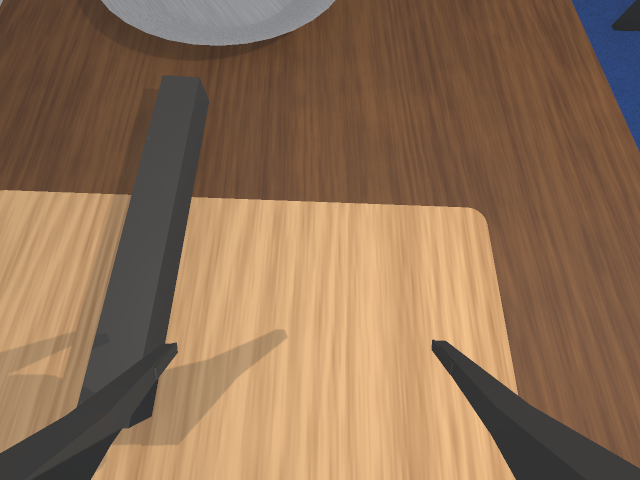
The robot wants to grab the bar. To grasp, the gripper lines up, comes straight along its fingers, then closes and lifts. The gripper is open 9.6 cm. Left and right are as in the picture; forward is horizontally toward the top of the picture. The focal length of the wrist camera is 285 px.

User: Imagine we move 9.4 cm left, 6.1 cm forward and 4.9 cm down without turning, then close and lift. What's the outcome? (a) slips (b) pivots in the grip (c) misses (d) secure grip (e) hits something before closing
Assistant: d
